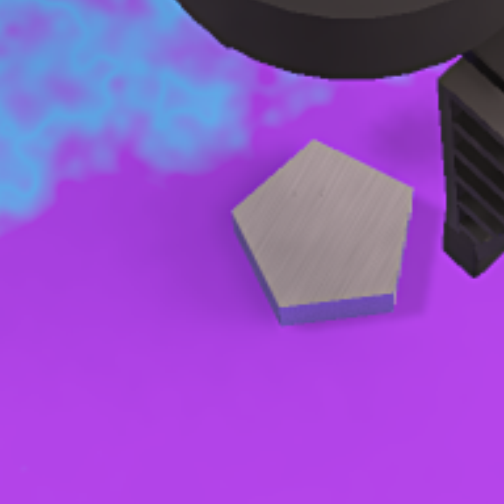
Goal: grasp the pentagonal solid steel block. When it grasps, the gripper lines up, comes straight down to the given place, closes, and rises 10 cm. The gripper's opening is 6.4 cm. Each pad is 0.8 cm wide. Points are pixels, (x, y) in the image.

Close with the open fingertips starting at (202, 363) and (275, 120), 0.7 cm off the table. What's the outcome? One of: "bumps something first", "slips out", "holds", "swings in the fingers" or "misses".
slips out
